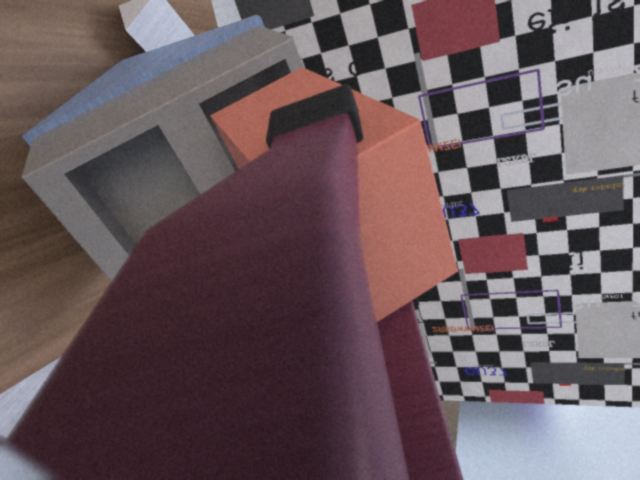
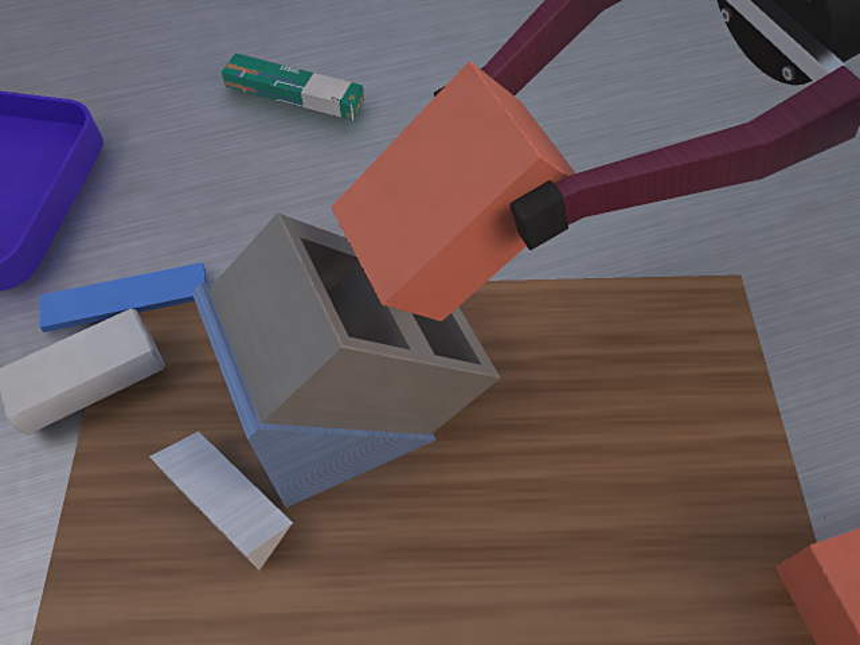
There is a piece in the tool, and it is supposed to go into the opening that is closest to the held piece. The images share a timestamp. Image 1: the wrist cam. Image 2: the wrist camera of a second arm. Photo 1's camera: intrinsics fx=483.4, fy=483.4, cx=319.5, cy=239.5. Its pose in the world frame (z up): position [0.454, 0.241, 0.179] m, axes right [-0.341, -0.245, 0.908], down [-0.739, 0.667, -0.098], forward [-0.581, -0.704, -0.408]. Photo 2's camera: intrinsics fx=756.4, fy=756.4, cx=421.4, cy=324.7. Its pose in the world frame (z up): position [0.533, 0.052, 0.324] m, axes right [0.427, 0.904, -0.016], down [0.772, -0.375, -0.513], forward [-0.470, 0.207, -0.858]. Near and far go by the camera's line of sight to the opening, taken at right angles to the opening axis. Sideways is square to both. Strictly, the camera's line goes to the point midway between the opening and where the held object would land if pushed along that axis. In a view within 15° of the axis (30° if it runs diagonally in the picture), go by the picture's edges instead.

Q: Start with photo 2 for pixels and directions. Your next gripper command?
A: It's lined up and straight, so guide it straight in.
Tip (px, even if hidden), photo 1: x=283, y=150
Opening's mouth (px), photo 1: x=269, y=138
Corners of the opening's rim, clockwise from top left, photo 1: x=198, y=103, x=285, y=58, x=328, y=166, x=255, y=208
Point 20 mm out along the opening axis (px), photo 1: x=287, y=154
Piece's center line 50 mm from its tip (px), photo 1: x=345, y=206
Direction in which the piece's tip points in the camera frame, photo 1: [-0.39, -0.45, 0.80]
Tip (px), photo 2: x=386, y=265
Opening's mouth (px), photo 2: x=355, y=294
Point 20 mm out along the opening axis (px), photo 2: x=392, y=258
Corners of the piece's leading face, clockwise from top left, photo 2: x=331, y=209, x=389, y=232, x=439, y=320, x=382, y=304
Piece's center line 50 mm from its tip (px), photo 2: x=485, y=169
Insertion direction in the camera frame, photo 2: [-0.68, 0.62, 0.39]
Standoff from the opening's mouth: 16.6 mm
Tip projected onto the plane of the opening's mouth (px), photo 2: x=356, y=294
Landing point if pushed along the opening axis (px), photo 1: x=269, y=137
